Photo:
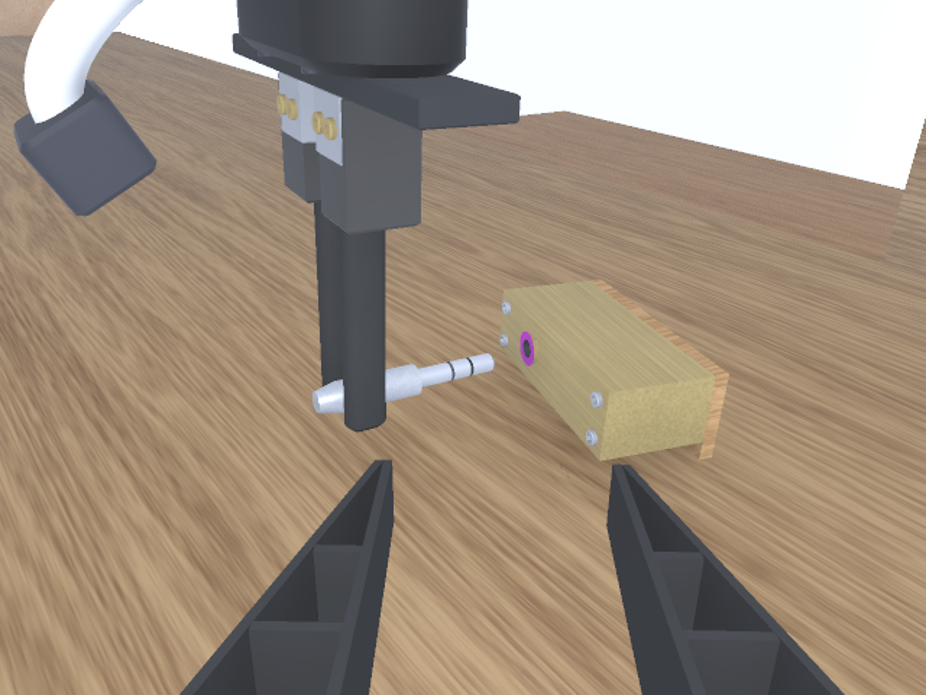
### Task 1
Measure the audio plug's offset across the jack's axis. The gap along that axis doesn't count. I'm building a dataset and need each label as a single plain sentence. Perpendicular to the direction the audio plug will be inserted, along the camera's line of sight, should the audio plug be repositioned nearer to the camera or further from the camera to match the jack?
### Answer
It should be repositioned further from the camera.

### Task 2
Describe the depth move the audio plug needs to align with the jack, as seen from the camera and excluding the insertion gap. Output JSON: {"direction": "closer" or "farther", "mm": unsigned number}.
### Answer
{"direction": "farther", "mm": 9}

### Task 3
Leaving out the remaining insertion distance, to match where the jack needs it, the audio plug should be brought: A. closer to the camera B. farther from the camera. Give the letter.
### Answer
B

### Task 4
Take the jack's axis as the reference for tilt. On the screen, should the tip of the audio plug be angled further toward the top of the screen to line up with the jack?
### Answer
No

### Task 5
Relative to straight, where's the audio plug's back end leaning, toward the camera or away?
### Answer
It's leaning toward the camera.

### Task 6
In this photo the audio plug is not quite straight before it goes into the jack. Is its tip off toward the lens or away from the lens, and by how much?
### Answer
Away from the lens, 9°

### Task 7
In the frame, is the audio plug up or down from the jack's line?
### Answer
It's down from the line in the frame.

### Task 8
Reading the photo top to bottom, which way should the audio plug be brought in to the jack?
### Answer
Toward the top
